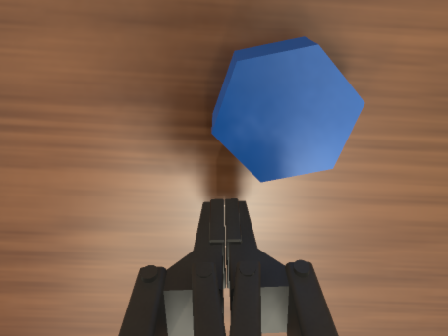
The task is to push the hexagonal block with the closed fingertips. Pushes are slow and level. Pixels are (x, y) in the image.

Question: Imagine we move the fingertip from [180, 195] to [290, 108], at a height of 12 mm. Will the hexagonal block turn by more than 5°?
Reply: No
